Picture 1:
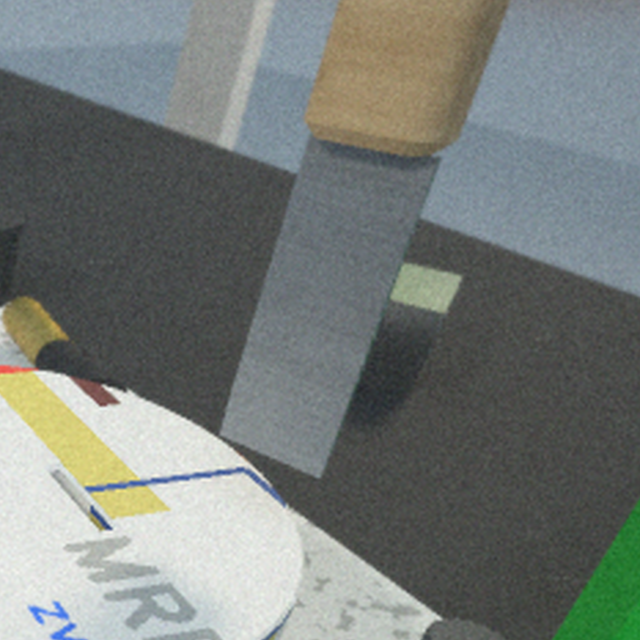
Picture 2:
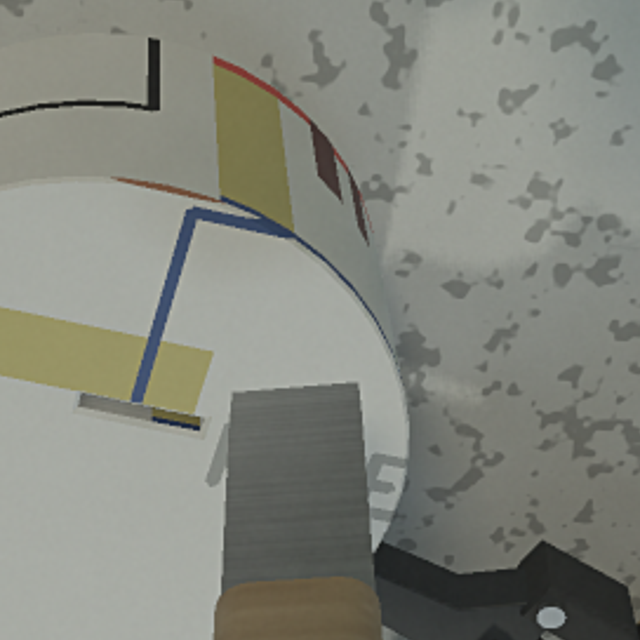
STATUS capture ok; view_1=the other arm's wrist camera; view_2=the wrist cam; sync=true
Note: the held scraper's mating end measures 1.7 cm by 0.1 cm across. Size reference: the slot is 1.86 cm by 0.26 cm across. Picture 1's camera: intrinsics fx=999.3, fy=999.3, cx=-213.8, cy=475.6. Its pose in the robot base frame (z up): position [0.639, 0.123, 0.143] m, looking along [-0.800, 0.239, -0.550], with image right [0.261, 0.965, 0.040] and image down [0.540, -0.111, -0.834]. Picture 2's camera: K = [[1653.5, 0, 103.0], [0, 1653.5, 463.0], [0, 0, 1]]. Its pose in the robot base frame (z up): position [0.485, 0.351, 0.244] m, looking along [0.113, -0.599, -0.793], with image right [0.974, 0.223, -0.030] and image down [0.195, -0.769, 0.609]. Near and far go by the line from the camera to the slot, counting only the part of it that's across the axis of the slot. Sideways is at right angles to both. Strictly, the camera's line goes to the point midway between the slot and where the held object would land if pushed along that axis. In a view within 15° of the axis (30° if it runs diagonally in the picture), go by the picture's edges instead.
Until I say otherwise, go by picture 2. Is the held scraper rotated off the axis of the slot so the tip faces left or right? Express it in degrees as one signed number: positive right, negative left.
3
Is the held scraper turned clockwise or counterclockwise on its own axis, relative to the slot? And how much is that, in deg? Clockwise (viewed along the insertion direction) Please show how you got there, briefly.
Across its tip, its midline runs from [232, 393] to [358, 383]
Matched to the slot, that would run from [234, 373] to [355, 403]
So it's rolled about 22° counterclockwise
So: 22 degrees counterclockwise
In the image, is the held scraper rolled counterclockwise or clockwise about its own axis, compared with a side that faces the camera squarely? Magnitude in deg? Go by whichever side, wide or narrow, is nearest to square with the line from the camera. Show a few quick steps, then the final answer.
Across its tip, its midline runs from [232, 393] to [358, 383]
Square to the camera, that would run from [231, 389] to [358, 387]
So it's rolled about 4° counterclockwise
So: 4 degrees counterclockwise
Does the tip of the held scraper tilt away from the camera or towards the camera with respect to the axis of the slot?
away
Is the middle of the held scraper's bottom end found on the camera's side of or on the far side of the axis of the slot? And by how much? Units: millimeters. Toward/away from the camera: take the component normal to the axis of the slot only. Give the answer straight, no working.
14.6 mm to the camera's side
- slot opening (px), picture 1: [80, 495]
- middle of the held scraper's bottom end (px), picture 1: [268, 455]
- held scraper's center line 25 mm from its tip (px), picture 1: [320, 301]
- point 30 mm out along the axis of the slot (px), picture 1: [119, 336]
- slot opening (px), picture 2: [141, 415]
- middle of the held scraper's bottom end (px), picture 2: [295, 388]
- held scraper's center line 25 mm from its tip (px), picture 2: [296, 497]
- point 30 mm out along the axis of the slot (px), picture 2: [138, 548]
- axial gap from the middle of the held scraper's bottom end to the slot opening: 15.6 mm
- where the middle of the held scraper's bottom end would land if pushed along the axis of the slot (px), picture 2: [288, 324]
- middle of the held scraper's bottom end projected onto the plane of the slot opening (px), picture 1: [239, 536]
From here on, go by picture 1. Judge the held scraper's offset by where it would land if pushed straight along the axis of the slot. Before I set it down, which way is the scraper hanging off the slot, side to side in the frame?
Right
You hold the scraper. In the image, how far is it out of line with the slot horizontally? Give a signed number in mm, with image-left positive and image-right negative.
-25.9 mm
